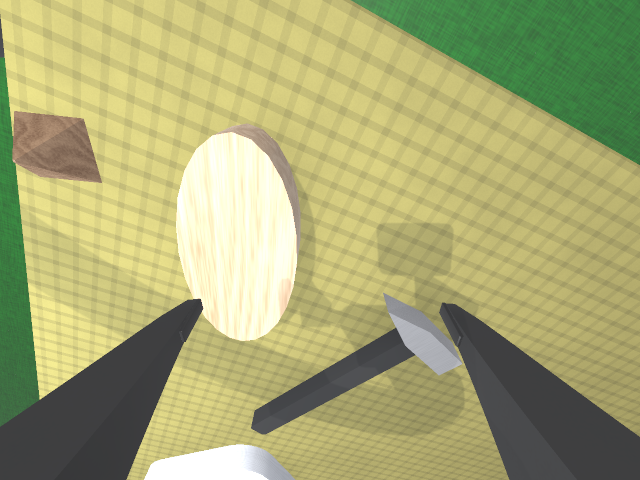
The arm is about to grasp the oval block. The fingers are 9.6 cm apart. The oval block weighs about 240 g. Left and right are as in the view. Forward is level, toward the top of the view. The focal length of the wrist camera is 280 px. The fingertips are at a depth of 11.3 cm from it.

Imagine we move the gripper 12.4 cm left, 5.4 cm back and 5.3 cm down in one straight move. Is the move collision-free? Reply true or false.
true

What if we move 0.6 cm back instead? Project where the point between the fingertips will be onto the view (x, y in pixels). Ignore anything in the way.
(321, 315)

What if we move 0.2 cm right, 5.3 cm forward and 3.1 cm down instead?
(326, 155)

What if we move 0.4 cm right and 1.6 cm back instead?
(331, 333)
